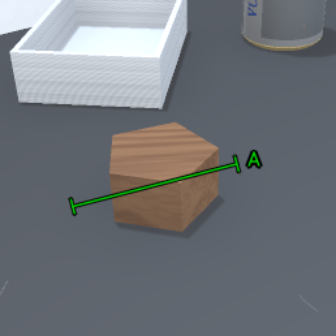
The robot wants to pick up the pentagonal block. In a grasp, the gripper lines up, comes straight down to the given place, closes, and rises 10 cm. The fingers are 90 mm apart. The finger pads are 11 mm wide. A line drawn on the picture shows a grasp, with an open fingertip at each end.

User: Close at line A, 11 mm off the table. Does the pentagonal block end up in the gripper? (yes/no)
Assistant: yes
